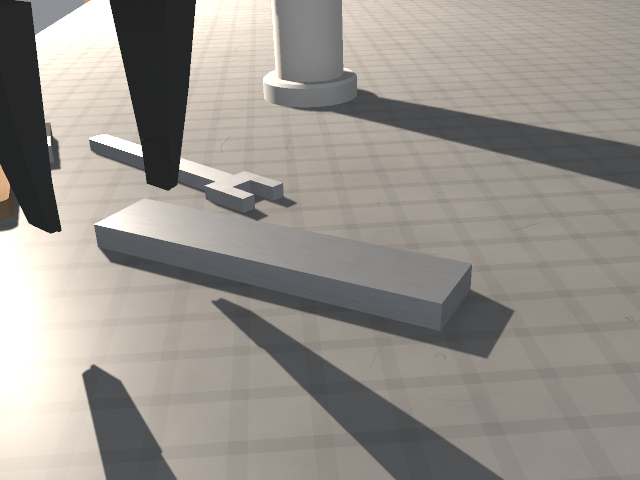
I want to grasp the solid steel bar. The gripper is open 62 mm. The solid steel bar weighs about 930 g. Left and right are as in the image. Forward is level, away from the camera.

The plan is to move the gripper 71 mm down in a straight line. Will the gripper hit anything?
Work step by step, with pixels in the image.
Path of the gripper's tip: (107, 206) to (127, 327)
Height above the table: 39 mm to -32 mm
After 26 mm, a finger hits the solid steel bar at (175, 235).
Answer: Yes
